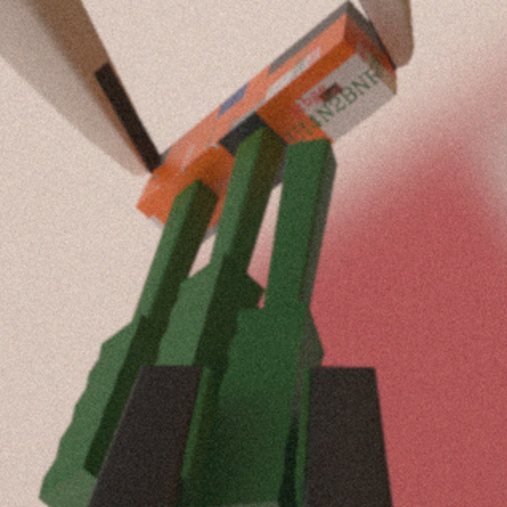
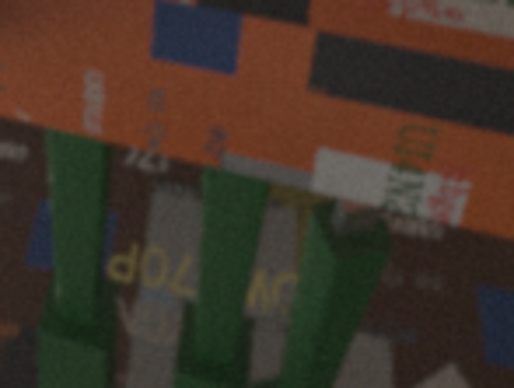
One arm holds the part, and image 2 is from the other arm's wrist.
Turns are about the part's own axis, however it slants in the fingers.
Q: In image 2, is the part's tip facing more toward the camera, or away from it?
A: Toward

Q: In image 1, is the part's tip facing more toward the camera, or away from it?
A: Away
